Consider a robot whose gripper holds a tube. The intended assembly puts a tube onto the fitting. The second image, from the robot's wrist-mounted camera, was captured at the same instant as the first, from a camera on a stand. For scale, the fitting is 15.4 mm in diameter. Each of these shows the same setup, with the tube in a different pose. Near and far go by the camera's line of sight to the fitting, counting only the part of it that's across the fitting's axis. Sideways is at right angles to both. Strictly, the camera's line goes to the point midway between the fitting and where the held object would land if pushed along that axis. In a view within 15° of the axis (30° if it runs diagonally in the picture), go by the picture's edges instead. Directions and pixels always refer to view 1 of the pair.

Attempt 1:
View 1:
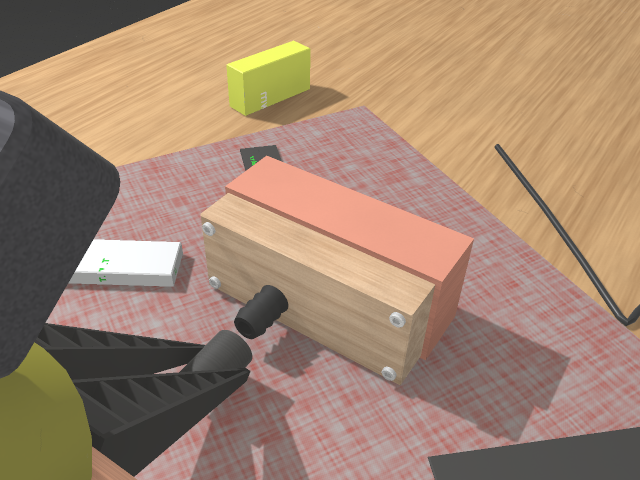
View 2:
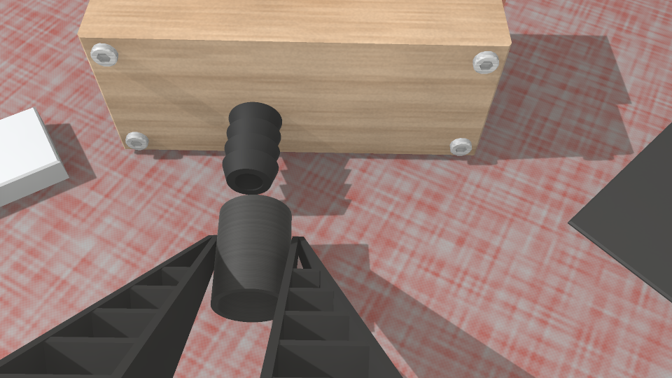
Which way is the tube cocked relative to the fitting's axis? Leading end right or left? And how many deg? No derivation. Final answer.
Left, 1.4°
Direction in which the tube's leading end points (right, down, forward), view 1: [0.52, -0.54, 0.66]

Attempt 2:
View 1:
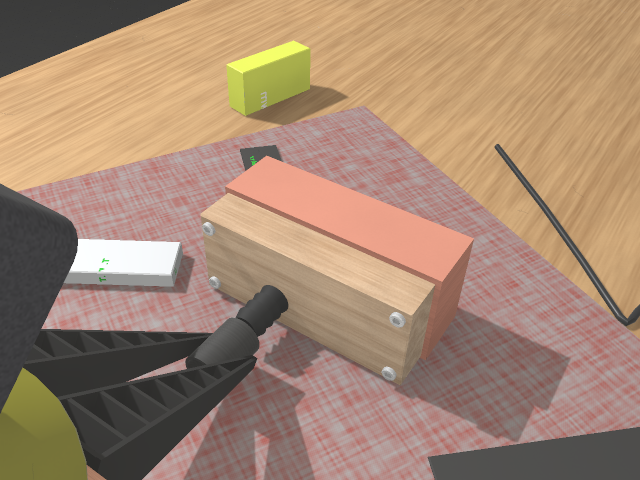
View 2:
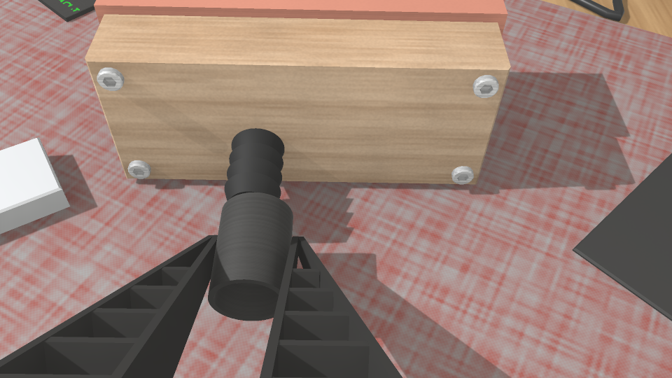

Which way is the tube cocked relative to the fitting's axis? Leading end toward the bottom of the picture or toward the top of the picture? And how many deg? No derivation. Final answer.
0.0°

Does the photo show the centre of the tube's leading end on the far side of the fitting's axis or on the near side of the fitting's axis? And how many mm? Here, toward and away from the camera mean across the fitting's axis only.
Near side, 2 mm
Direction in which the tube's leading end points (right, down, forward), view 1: [0.55, -0.53, 0.64]
